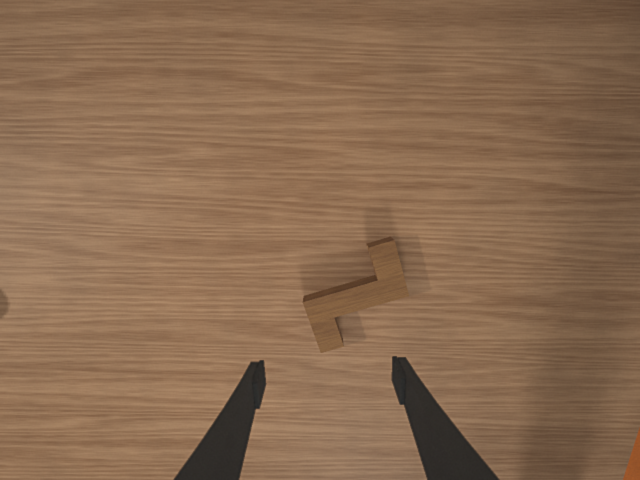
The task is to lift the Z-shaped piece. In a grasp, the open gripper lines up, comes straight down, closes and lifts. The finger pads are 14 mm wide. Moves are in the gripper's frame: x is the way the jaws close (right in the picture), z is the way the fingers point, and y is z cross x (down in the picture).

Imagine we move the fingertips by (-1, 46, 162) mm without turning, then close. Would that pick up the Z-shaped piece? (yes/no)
no

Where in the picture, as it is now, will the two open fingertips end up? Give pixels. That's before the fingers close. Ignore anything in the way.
(296, 306) and (353, 305)
